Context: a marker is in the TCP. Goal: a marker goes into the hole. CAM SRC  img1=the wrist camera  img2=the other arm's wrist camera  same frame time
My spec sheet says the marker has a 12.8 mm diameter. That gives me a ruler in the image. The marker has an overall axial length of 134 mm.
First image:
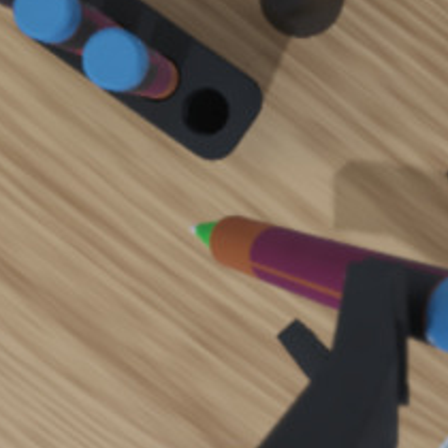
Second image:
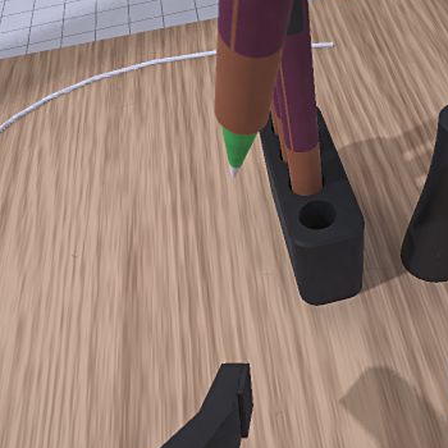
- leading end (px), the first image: [192, 227]
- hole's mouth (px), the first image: [205, 111]
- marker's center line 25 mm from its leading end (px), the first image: [226, 239]
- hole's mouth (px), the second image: [317, 214]
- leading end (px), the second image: [233, 175]
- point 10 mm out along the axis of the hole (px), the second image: [315, 196]
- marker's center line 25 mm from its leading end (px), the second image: [240, 123]
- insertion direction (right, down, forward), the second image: [0.09, 0.51, 0.85]
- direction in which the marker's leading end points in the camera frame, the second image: [-0.20, 0.26, 0.95]
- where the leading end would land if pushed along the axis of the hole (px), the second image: [259, 263]
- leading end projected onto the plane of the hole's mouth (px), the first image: [199, 211]
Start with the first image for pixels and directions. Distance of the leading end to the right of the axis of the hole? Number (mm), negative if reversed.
-2.0
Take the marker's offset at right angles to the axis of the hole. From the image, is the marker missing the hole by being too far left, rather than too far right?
Yes
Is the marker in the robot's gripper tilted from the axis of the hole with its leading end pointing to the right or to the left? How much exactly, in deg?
23° left
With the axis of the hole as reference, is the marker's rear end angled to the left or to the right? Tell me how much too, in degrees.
23° right
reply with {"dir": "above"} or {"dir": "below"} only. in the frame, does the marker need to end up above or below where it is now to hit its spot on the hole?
{"dir": "above"}
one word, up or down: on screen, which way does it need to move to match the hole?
up
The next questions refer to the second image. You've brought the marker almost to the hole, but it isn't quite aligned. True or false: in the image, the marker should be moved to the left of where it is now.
False
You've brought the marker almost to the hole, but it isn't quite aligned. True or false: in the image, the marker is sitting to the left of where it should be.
True
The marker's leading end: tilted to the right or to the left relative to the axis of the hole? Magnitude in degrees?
14° left
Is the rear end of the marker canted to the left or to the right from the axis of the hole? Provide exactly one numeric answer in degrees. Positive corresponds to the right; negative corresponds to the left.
14
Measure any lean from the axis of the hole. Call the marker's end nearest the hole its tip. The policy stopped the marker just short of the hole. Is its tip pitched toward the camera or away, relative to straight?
Its tip is pitched away from the camera.
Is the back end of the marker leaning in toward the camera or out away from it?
toward
